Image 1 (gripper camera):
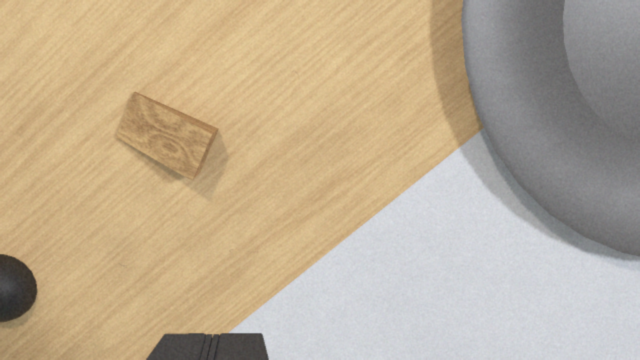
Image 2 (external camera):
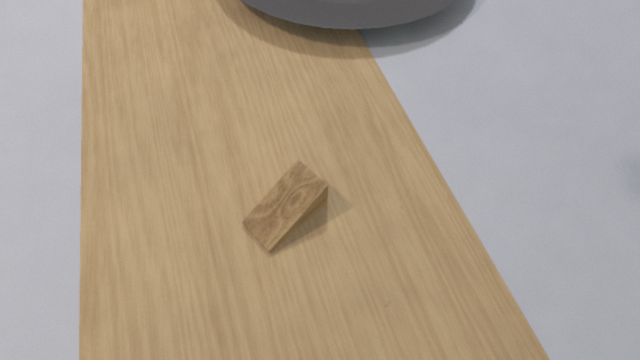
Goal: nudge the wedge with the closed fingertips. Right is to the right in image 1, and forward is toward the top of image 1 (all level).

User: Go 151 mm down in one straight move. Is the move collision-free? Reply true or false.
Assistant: true
